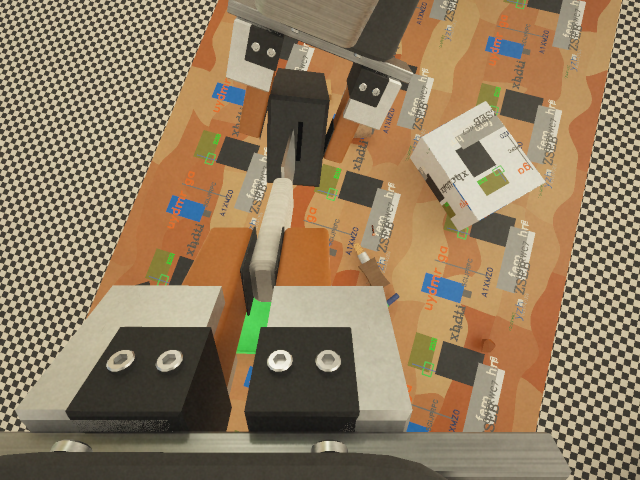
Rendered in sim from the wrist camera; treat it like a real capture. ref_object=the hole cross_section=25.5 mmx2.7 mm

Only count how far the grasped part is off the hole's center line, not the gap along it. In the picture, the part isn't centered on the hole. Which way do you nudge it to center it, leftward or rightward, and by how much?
Rightward, 3 mm

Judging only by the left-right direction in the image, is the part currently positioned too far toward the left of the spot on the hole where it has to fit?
Yes

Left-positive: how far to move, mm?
-3 mm

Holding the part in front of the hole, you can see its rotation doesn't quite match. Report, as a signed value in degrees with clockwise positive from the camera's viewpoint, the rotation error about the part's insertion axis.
-6 degrees

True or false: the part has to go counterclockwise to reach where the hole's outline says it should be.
False.

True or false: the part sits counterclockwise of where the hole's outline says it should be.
True.

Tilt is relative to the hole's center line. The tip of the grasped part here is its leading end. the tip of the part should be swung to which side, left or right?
left

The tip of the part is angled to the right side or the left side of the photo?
It is angled to the right side.

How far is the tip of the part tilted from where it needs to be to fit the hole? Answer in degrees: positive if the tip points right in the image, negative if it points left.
+2°

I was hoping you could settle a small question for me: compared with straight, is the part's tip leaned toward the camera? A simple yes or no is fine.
No

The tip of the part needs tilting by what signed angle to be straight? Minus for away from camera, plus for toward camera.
+3°
